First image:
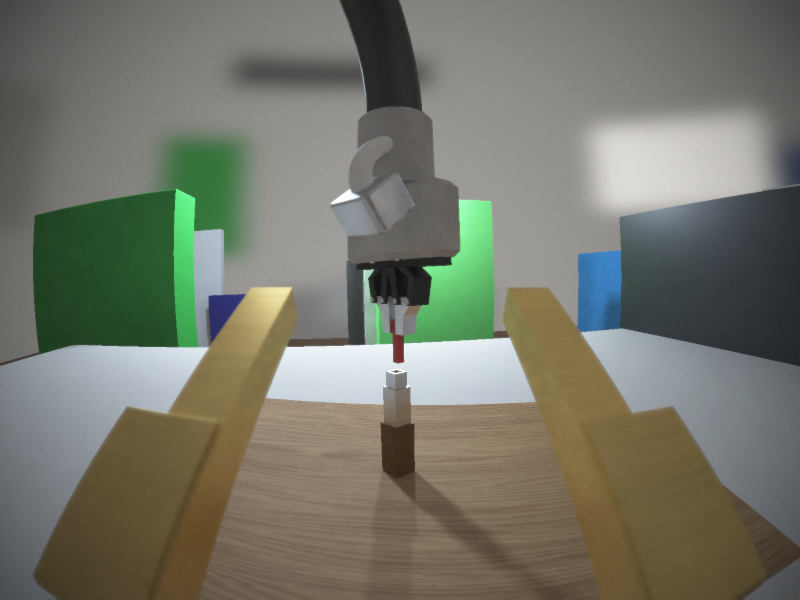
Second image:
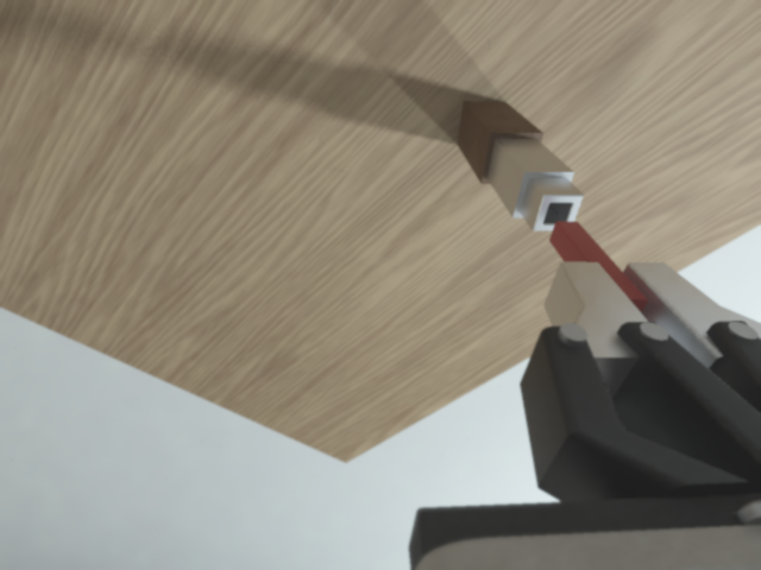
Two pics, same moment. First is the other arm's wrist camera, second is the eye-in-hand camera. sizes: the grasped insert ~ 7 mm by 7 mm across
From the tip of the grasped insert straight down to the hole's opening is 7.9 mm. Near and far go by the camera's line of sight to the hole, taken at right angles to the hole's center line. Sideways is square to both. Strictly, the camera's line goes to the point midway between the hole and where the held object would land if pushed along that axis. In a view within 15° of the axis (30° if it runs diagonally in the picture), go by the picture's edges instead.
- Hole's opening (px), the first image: (396, 371)
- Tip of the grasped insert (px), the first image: (398, 362)
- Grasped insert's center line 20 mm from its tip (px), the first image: (398, 338)
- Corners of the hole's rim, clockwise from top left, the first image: (390, 371), (397, 369), (402, 371), (395, 373)
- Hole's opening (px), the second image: (558, 214)
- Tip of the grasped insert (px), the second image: (563, 231)
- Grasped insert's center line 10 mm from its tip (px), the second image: (578, 250)
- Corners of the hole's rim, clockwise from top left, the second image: (550, 203), (573, 203), (565, 224), (543, 224)
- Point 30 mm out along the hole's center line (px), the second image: (606, 270)
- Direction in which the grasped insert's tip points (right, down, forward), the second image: [-0.04, -0.61, 0.79]
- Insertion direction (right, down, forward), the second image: [-0.05, -0.61, 0.79]
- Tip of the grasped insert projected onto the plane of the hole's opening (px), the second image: (553, 219)
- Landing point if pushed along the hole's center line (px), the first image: (398, 371)
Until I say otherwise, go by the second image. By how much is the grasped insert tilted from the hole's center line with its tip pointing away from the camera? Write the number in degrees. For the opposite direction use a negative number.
0
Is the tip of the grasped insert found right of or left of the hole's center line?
Left
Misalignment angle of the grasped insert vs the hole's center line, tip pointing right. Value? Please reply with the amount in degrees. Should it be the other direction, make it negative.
0
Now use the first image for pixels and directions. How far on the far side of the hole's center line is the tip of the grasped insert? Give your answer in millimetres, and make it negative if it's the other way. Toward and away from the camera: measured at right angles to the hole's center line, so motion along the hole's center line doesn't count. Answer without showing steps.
0.3
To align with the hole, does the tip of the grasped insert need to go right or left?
Left
